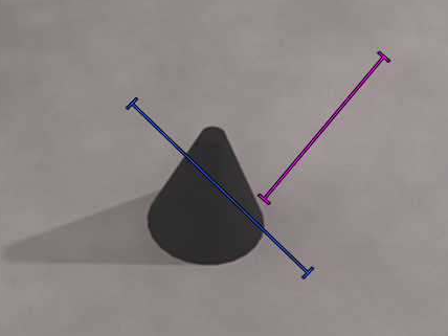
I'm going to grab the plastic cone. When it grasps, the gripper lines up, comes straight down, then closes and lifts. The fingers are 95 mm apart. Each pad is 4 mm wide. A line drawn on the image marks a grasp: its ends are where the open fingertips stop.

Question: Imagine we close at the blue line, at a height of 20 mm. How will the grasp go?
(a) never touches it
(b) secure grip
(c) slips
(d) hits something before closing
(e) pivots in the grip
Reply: b
